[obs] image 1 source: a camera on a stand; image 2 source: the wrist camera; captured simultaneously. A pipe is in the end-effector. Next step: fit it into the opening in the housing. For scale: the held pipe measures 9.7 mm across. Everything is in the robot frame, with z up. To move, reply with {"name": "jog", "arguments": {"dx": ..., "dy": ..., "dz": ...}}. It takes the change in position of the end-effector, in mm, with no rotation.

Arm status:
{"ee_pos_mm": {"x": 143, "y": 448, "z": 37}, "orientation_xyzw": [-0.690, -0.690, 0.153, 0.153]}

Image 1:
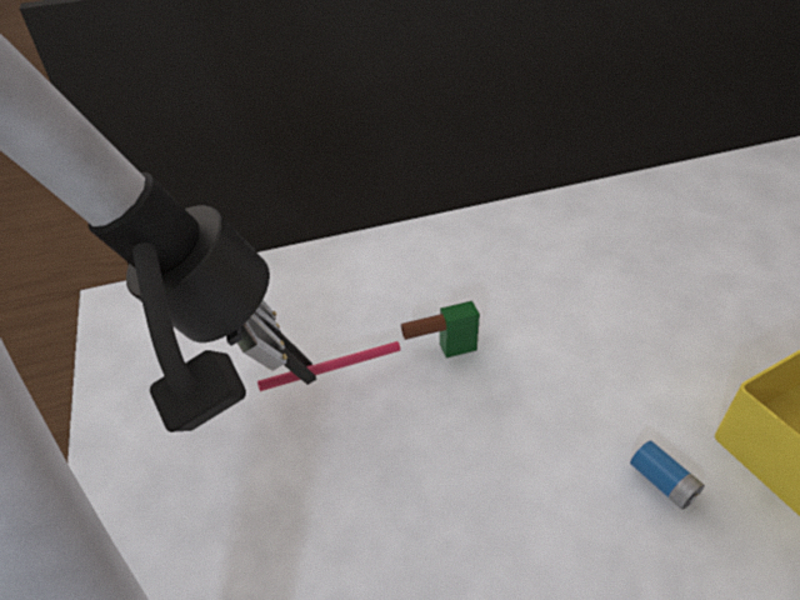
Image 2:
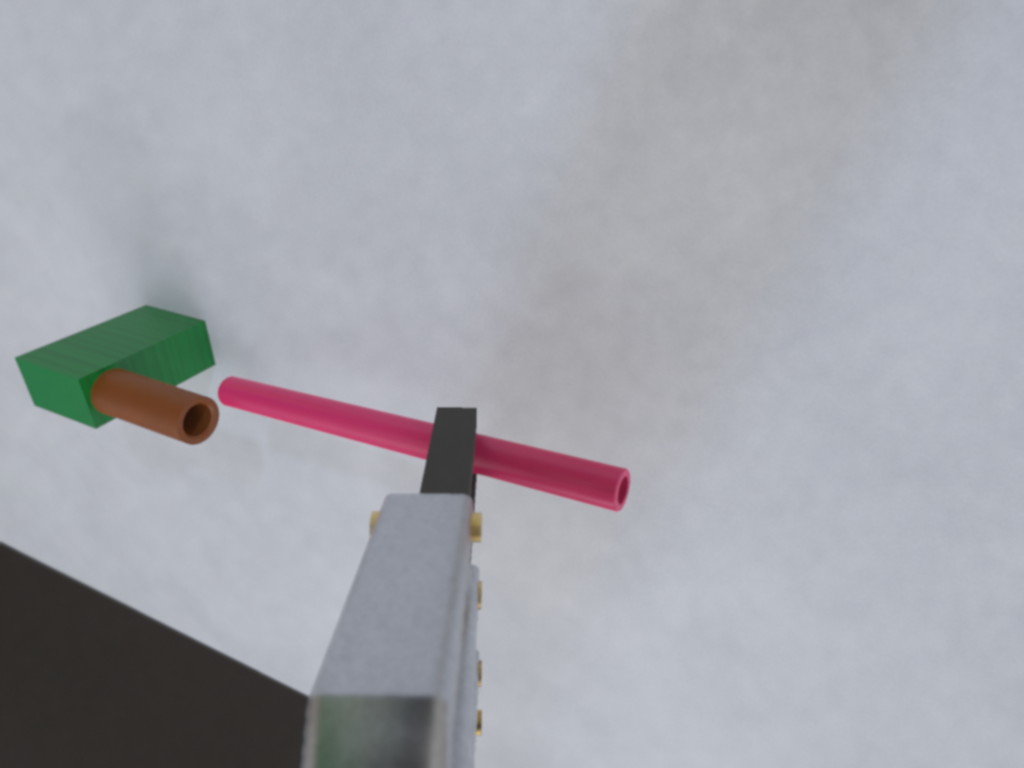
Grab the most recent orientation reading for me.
[-0.690, -0.690, 0.153, 0.153]
